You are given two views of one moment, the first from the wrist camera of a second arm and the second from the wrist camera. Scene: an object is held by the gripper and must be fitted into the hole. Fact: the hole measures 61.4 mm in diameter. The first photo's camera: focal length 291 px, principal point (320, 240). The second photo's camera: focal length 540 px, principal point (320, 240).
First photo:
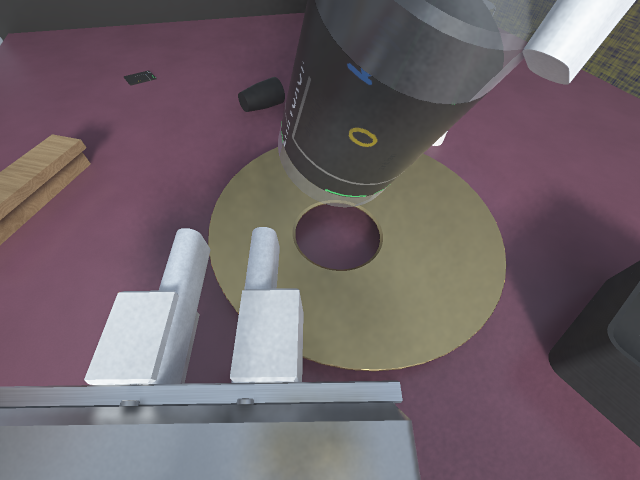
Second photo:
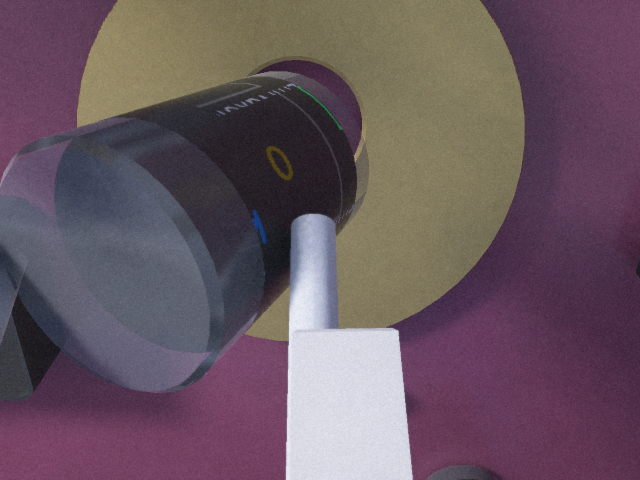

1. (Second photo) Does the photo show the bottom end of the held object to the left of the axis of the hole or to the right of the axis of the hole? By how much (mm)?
Left, 1.8 mm
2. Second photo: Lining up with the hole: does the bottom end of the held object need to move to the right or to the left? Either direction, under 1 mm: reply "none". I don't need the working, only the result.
Right
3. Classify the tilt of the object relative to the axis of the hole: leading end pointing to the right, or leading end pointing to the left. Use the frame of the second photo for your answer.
Right
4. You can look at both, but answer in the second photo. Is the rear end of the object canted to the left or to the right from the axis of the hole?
Left
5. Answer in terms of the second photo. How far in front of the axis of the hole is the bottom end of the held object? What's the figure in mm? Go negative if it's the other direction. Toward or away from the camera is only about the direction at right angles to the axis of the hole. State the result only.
9.8
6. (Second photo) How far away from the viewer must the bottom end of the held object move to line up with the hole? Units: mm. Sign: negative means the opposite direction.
9.8
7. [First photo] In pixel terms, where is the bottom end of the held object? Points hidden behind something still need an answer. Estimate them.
(336, 154)
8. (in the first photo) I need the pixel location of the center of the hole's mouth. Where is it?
(337, 232)
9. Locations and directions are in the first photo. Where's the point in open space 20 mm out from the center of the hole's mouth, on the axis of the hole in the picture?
(340, 213)
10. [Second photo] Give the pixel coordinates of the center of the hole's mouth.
(297, 128)
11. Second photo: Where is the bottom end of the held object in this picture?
(288, 160)
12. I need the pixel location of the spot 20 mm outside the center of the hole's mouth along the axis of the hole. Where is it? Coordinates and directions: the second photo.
(295, 141)
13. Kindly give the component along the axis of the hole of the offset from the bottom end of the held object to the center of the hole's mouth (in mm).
71.6 mm
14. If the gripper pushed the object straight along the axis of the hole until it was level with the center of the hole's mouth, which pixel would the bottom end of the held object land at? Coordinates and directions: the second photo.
(295, 106)
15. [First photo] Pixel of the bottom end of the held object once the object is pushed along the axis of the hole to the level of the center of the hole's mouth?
(327, 239)
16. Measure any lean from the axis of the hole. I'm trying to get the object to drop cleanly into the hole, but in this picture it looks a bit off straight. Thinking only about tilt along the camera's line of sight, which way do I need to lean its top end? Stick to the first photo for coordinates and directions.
Away from the camera
